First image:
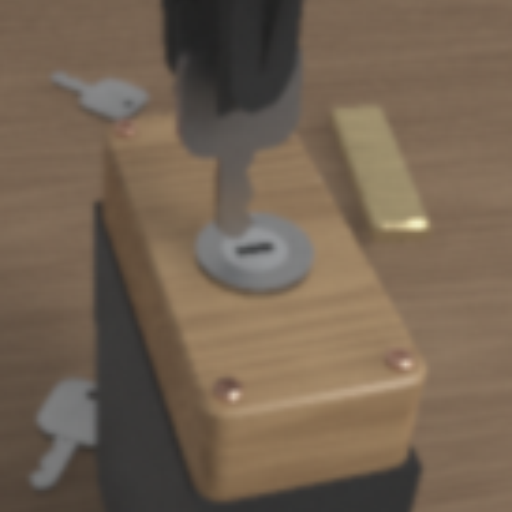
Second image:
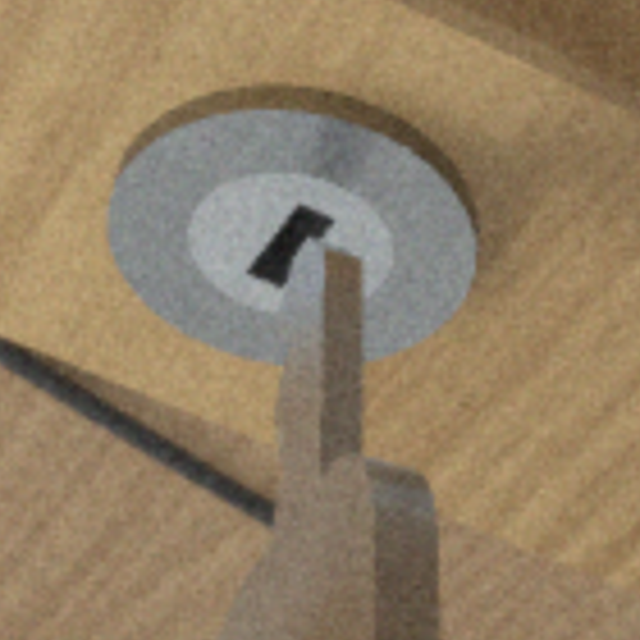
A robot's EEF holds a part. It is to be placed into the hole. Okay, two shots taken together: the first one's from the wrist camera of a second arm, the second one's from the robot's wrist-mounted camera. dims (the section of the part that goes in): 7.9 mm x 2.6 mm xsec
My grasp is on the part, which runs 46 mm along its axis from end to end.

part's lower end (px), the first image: (234, 235)
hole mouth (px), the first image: (254, 249)
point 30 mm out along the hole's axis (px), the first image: (265, 133)
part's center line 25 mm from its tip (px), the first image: (237, 131)
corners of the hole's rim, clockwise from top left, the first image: (234, 247), (271, 242), (275, 250), (238, 256)
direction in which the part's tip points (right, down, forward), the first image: [-0.03, 0.83, 0.56]
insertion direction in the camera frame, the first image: [-0.06, 0.77, 0.64]
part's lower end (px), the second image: (319, 253)
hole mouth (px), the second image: (290, 246)
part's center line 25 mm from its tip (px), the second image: (312, 596)
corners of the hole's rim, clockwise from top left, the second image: (298, 202), (337, 219), (282, 288), (245, 272)
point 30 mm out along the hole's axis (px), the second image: (226, 631)
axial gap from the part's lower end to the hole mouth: 4.4 mm
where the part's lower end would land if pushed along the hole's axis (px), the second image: (326, 205)
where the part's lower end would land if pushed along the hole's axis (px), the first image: (232, 251)
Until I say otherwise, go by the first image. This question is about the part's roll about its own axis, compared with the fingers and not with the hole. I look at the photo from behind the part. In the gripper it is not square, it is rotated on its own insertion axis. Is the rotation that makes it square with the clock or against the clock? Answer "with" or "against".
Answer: against
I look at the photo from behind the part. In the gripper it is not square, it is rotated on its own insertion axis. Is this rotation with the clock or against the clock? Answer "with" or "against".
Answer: with
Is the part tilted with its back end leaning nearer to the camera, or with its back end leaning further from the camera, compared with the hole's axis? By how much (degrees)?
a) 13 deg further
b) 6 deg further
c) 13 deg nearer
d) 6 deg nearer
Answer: b
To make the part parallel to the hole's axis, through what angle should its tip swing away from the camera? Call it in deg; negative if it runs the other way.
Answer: 6
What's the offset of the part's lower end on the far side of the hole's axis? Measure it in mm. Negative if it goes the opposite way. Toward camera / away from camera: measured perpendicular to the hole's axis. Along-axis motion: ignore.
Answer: -1.4
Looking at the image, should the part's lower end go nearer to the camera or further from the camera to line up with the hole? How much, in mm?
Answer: further, 1.4 mm
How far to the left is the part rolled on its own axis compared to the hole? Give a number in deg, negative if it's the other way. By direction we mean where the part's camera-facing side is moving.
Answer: -4
